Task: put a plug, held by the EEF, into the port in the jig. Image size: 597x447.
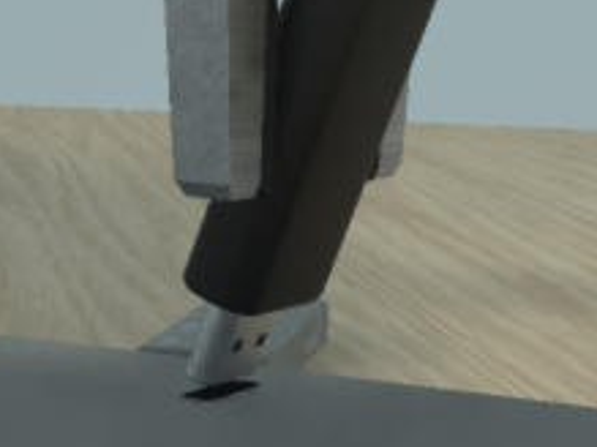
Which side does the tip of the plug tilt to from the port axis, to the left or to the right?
Left
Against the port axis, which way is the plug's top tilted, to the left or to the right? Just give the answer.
Right
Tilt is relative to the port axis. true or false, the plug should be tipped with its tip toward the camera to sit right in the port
true
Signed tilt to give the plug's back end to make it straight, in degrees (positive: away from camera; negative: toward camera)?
+10°
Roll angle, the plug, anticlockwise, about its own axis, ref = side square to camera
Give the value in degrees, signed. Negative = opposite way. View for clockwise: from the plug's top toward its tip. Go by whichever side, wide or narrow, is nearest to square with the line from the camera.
-24
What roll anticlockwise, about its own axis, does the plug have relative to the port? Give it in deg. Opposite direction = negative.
-2
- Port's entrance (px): (221, 390)
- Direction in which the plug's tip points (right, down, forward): [-0.39, 0.86, 0.33]
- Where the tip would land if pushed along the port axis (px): (220, 393)
